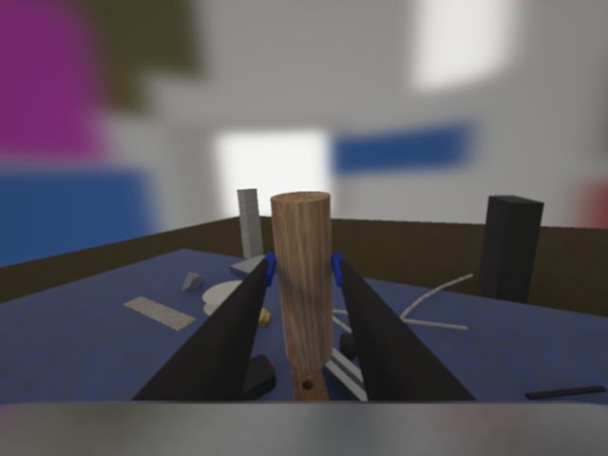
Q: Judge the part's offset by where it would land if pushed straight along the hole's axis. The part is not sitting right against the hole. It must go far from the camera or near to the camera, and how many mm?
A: Far from the camera, by 1.3 mm.

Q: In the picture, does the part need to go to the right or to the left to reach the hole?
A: It needs to go to the left.

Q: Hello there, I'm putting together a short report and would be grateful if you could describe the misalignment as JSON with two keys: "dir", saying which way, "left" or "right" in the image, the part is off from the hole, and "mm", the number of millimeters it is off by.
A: {"dir": "right", "mm": 2.8}

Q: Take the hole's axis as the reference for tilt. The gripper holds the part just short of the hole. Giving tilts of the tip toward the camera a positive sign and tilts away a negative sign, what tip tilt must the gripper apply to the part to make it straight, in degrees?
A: +7°

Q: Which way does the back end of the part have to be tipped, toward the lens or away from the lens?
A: Away from the lens
